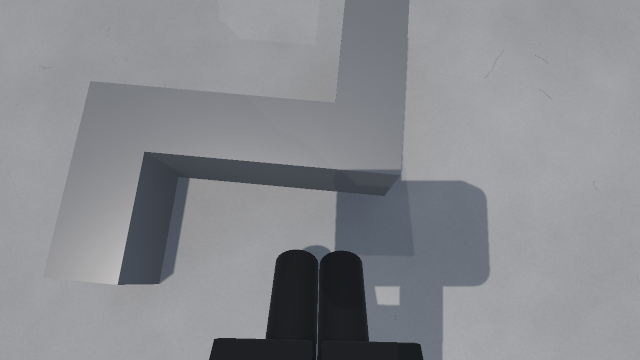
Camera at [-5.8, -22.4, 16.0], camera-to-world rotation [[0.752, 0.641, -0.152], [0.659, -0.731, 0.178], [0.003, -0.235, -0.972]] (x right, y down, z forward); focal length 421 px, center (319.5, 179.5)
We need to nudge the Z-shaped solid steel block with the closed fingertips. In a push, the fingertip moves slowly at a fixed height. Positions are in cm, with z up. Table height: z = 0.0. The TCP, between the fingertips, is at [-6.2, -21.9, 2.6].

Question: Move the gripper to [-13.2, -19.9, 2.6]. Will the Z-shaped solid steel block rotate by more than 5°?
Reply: No

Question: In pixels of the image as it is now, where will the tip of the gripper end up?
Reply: [205, 82]
